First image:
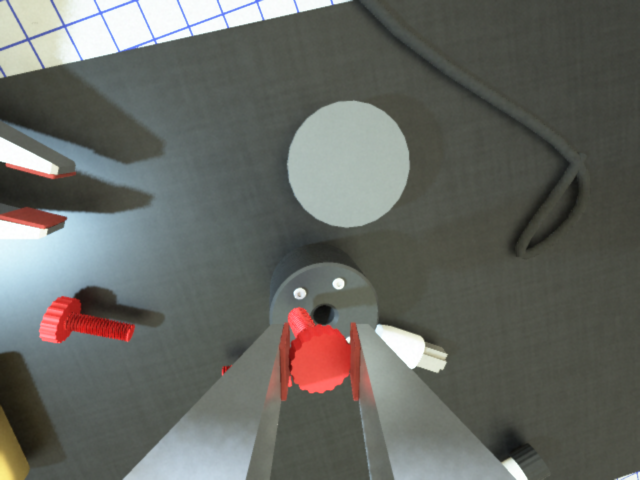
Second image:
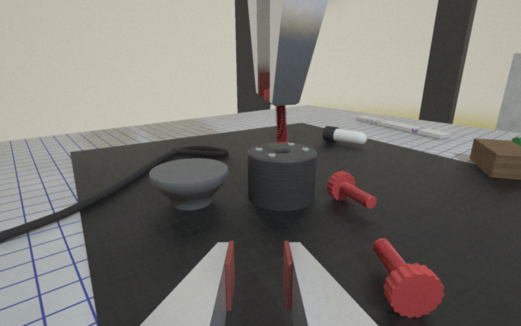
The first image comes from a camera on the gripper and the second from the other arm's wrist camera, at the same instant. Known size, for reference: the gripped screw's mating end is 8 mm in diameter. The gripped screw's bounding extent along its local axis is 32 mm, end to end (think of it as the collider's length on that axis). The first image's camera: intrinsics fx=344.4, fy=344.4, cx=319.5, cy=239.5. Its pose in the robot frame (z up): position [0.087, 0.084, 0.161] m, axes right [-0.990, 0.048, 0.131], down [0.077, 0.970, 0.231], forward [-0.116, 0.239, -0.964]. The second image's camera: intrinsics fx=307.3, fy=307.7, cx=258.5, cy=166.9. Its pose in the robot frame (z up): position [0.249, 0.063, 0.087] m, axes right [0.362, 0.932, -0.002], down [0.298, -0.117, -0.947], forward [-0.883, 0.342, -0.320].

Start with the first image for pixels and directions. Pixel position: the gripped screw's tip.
(297, 316)
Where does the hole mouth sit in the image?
(324, 316)
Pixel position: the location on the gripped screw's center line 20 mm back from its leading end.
(312, 343)
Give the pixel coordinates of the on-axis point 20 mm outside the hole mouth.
(332, 342)
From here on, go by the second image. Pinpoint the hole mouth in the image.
(282, 150)
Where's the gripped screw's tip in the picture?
(282, 142)
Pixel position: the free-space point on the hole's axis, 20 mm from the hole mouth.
(282, 120)
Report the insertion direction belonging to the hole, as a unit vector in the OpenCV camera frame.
[0.00, 0.95, 0.32]
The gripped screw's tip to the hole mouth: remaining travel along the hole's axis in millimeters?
8.7 mm
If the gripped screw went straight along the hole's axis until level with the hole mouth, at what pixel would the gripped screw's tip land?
(281, 156)
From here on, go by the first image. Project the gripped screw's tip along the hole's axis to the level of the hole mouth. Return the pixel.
(296, 307)
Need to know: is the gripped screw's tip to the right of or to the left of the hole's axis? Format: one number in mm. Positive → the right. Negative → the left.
-10.1
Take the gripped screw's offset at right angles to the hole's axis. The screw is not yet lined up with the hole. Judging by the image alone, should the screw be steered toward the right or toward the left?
Toward the right
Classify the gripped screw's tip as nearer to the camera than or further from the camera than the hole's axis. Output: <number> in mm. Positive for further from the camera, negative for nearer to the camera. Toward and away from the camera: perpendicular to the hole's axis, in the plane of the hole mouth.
-7.1
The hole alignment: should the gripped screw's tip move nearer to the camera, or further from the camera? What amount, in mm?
Further, 7.1 mm
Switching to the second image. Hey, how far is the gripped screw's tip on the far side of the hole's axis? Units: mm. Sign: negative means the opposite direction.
-12.4
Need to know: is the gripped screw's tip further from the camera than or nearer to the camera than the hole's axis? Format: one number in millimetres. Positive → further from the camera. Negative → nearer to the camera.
-12.4
